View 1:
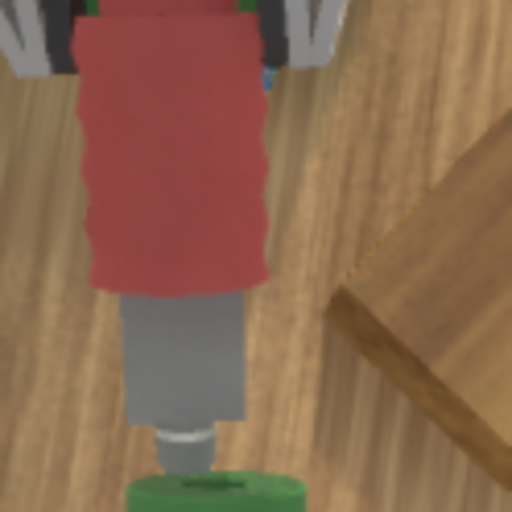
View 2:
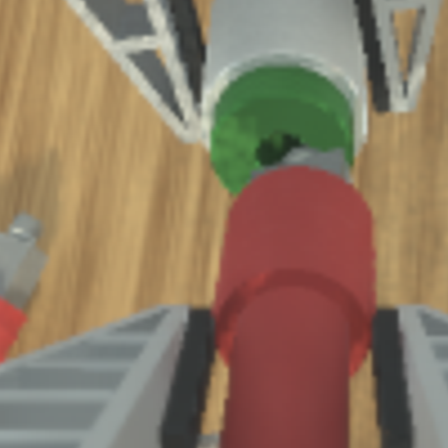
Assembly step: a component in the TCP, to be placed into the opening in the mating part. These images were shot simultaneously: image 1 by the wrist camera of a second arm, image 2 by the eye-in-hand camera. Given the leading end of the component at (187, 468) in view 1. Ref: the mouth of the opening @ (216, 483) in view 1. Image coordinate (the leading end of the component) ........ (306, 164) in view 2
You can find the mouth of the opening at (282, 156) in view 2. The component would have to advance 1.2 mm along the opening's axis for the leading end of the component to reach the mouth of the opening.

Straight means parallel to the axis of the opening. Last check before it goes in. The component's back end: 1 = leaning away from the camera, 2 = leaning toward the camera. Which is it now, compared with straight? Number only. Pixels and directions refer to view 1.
2
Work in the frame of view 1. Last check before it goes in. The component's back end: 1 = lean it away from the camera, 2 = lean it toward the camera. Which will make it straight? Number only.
1
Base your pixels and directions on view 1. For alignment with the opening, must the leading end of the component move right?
yes
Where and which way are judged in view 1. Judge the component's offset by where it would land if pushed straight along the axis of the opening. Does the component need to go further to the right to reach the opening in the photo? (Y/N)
Y
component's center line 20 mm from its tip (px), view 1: (177, 219)
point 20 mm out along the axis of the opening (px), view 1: (213, 232)
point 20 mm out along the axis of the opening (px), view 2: (277, 278)
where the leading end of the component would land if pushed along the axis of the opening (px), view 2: (306, 157)
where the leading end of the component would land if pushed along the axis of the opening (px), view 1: (187, 482)
